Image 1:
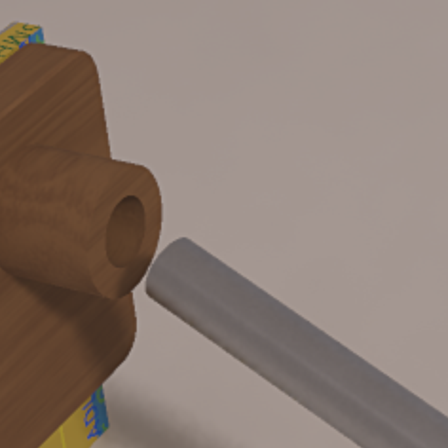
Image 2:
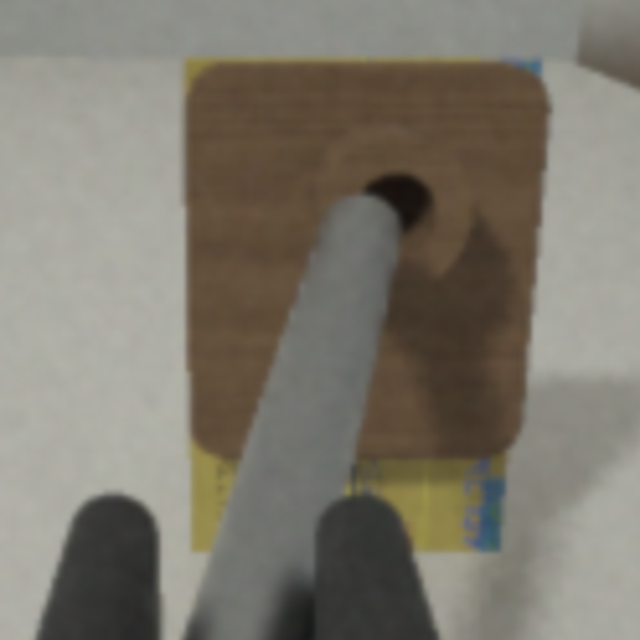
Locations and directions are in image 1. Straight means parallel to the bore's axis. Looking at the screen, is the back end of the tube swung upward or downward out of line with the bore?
downward
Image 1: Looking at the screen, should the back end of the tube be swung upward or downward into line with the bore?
upward
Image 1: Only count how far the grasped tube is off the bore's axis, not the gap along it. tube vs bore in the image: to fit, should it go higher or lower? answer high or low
high
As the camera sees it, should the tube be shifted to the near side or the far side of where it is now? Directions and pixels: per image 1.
the far side
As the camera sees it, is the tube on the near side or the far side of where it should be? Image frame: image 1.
the near side
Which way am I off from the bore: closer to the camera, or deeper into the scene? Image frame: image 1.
Closer to the camera.
